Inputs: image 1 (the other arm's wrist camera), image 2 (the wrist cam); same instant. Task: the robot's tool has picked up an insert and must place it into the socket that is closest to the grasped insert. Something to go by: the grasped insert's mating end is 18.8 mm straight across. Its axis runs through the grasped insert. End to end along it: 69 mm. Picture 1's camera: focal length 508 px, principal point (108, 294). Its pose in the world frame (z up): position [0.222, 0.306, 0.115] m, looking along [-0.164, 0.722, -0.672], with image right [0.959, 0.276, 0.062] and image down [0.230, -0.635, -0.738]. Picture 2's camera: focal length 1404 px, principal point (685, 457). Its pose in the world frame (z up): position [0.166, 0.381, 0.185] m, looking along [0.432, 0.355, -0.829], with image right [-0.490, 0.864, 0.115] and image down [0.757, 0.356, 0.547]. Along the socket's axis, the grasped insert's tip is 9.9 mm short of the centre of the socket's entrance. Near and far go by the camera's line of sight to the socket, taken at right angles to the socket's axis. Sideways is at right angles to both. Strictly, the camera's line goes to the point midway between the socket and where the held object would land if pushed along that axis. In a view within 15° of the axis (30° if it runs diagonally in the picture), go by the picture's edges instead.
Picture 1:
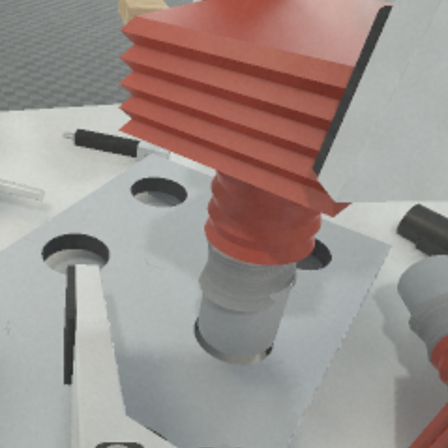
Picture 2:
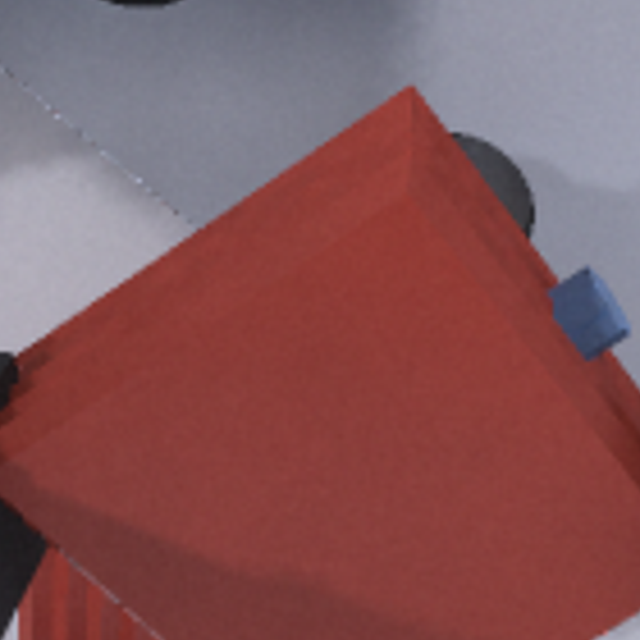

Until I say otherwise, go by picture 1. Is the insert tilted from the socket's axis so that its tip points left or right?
Right
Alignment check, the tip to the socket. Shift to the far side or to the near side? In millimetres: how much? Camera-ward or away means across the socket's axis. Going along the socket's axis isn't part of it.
8 mm to the far side
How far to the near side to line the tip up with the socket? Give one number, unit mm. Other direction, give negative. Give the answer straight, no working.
-8
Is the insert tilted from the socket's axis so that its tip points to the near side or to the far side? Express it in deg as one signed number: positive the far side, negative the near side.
0
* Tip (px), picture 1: (235, 329)
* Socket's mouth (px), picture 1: (233, 334)
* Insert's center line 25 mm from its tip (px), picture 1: (255, 245)
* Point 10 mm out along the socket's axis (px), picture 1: (242, 307)
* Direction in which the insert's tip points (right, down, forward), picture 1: [-0.01, 0.76, 0.65]
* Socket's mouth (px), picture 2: (450, 213)
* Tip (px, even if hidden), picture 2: (386, 211)
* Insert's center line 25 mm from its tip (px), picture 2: (380, 297)
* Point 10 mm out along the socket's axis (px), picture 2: (448, 246)
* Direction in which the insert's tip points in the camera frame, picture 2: [-0.16, -0.50, 0.85]
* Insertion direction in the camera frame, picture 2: [-0.12, -0.55, 0.83]
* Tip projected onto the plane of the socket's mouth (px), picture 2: (390, 180)
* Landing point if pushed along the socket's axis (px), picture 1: (227, 355)
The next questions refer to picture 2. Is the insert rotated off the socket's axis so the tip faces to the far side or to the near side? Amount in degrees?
3 degrees to the far side
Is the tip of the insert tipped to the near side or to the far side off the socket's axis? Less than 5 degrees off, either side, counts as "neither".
neither
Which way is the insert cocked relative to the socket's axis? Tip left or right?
Left
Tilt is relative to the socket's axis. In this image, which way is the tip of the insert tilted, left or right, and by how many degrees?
Left, 2 degrees
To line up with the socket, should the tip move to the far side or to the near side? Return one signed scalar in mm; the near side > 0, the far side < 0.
-3
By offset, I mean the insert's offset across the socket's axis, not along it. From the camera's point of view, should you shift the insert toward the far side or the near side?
The far side
